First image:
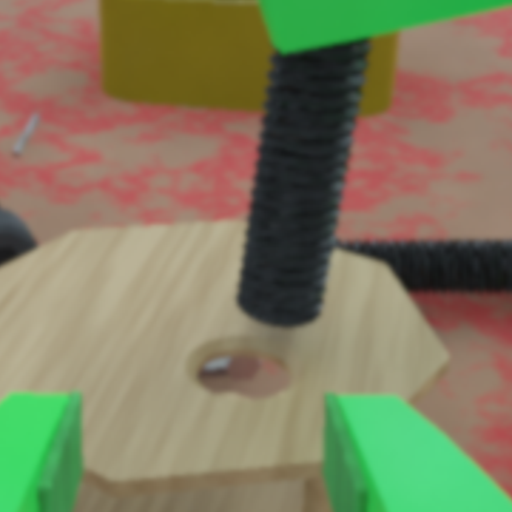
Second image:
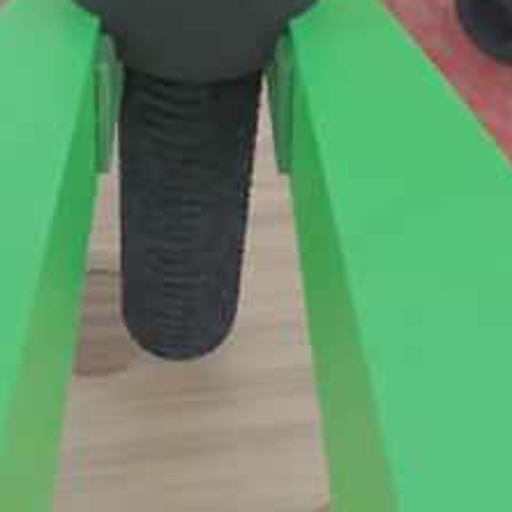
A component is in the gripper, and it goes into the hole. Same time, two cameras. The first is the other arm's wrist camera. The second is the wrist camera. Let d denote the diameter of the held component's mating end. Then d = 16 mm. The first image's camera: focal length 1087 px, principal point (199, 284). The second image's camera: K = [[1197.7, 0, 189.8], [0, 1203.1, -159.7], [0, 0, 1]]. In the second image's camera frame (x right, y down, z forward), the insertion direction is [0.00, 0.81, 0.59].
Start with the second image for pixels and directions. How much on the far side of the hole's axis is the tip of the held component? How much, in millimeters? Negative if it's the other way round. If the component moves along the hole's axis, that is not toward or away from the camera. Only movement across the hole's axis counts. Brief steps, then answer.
The second image: tip at (179, 306), hole at (95, 314)
The first image: tip at (278, 307), hole at (244, 366)
Let g be the gap along the axis, d the offset away from the second image's camera, and s the offset to the right in the second image
s ≈ 11.4 mm
In the second image it looks -0.2 mm out along the axis: 0.54 g + 0.84 d - 0.05 s = -0.2
In the first image it looks 10.7 mm out along the axis: 0.85 g + 0.11 d + 0.52 s = 10.7
Solving: g = 6.1 mm, d = -3.5 mm
Final answer: -3.5
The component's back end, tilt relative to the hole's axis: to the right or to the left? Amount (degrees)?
right, 1°
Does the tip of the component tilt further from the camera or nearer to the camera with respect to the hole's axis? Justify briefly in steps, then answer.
If it were straight, the component would be seen about 33° from end-on
It's seen about 27° from end-on
Its back end leans 33 - 27 = 6° nearer to the camera, so its tip points further from the camera
Final answer: further
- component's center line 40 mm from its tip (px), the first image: (313, 91)
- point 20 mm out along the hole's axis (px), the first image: (247, 262)
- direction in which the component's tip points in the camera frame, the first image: [-0.11, 0.88, 0.47]
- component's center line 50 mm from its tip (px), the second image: (190, 73)
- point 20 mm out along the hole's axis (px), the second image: (88, 225)
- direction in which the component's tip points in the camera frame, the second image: [-0.03, 0.75, 0.66]
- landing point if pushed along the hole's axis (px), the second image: (179, 331)
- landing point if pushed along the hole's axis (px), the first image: (276, 336)
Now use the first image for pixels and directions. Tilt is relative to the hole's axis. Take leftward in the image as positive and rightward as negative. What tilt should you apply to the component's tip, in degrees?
-6°
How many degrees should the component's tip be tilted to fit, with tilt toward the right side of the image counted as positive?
6°
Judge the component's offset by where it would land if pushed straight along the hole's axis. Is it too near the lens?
No
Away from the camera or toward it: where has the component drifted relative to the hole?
Away from it
